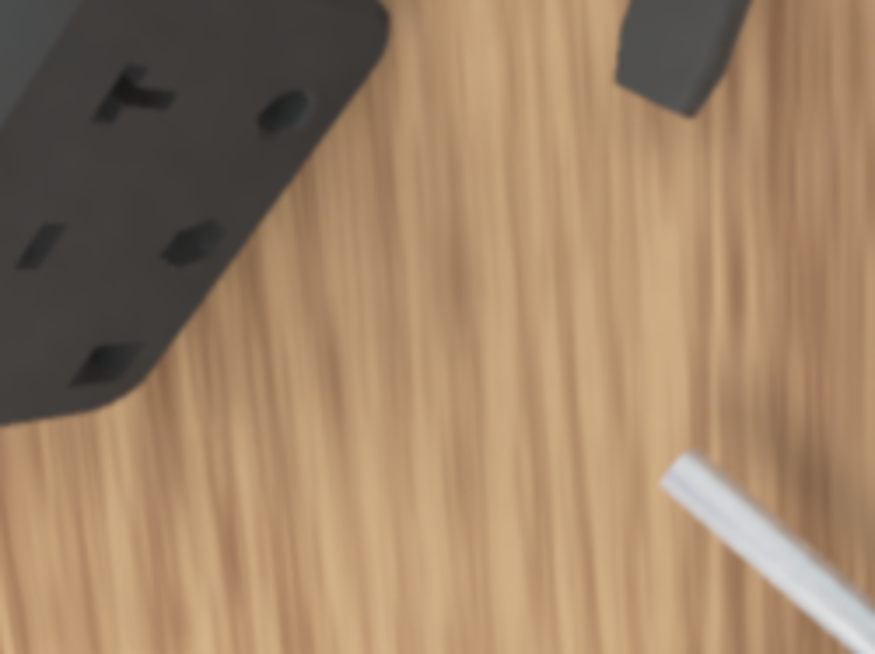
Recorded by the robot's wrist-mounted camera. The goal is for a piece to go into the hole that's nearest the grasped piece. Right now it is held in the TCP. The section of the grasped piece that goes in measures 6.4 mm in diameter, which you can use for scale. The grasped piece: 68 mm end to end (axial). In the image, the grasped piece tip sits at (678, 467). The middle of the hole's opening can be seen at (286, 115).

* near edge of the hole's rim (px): (274, 103)
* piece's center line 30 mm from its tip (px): (867, 630)
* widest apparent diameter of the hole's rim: 57 px
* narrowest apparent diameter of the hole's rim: 32 px
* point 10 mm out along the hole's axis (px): (344, 175)
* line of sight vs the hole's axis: 59.3 degrees
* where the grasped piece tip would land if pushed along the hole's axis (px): (314, 93)
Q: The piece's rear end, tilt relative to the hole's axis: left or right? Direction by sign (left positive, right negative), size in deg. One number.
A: -4.7
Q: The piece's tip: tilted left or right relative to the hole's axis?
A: left
